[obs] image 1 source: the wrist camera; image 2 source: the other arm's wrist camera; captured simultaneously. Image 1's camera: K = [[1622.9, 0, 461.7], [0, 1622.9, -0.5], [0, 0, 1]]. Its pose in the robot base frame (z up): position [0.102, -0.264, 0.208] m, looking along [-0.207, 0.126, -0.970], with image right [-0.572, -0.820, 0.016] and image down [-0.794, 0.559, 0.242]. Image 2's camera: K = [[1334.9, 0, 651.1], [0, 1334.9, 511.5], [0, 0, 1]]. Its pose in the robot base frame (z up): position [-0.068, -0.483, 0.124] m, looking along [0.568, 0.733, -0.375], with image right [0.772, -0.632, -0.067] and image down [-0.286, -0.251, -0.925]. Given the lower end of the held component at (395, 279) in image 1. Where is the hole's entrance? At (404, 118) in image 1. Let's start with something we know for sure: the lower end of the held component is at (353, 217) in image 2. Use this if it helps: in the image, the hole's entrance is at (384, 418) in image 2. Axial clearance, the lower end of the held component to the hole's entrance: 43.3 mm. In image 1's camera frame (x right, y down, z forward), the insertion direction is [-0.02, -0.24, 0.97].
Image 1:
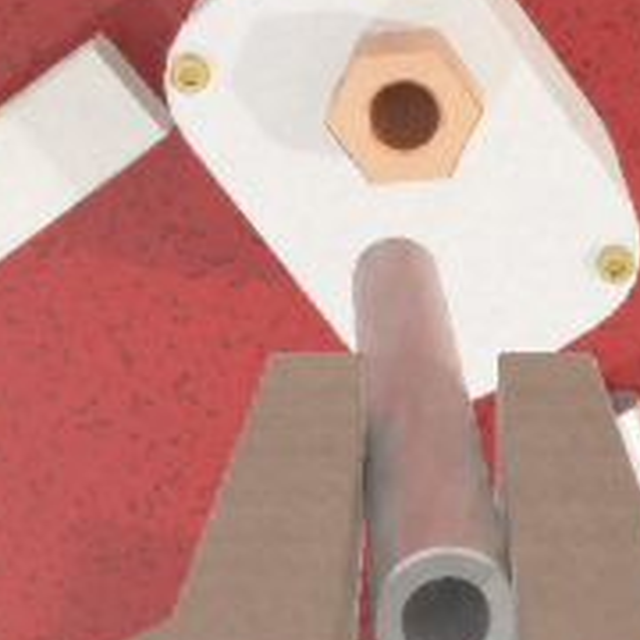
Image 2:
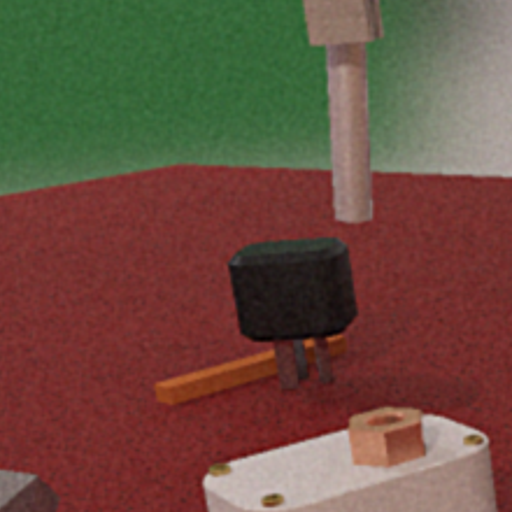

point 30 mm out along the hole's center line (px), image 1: (398, 219)
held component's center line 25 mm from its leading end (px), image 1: (411, 387)
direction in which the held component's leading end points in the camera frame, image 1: [-0.08, -0.13, 0.99]
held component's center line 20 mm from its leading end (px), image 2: (349, 117)
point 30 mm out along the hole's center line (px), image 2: (364, 281)
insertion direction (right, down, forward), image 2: [0.07, 0.92, 0.37]
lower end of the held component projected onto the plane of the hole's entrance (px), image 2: (383, 418)
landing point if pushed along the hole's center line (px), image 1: (405, 119)
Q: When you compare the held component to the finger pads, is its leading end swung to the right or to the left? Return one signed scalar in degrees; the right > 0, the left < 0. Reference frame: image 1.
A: -4
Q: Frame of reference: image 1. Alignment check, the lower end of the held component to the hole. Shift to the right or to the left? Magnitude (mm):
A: 0.1 mm left
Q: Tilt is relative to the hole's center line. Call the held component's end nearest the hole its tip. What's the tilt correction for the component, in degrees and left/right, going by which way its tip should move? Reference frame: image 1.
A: 4° right
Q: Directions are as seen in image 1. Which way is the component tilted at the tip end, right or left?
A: Left
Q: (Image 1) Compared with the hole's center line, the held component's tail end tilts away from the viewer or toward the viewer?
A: toward
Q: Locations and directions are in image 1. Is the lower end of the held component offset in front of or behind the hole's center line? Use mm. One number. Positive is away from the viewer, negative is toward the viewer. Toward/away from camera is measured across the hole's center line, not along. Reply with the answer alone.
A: 0.1
